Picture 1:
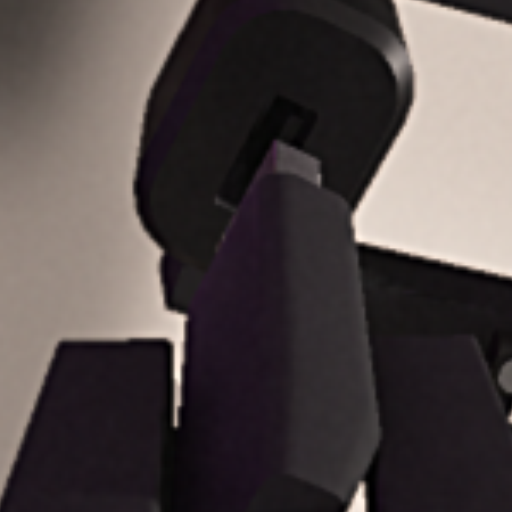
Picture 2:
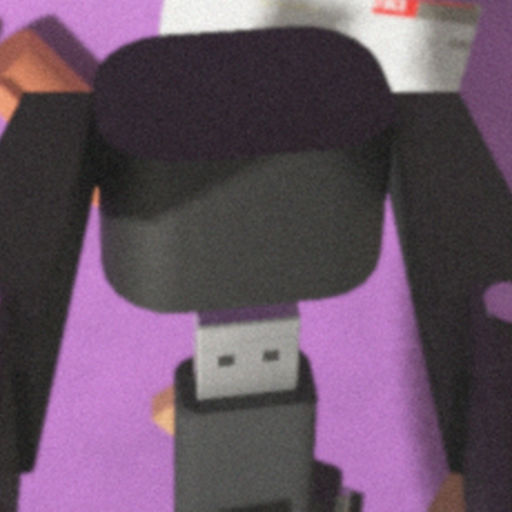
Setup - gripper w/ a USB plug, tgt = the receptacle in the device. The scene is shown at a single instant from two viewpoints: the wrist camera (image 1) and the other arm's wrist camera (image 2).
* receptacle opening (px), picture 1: (266, 158)
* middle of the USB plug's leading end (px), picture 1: (267, 204)
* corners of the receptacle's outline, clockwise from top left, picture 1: (271, 91), (320, 114), (260, 223), (212, 201)
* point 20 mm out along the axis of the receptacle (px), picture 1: (268, 253)
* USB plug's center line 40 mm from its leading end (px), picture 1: (271, 455)
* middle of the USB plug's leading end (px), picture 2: (247, 307)
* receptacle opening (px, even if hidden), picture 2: (249, 241)
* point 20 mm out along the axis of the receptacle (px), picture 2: (245, 367)
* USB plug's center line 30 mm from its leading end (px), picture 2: (241, 477)
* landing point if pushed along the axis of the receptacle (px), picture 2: (249, 241)
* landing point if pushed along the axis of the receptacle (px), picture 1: (265, 158)
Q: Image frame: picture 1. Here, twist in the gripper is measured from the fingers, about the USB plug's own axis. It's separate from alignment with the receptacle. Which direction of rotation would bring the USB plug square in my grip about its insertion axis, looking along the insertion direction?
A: Counterclockwise
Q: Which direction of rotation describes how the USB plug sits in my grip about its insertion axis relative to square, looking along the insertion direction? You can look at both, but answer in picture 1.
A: Clockwise
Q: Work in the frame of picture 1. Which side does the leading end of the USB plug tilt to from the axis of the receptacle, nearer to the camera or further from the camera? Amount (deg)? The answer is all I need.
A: 0°
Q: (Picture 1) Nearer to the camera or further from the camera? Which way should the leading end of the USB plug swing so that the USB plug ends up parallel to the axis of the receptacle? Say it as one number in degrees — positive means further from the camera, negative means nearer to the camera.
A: 0
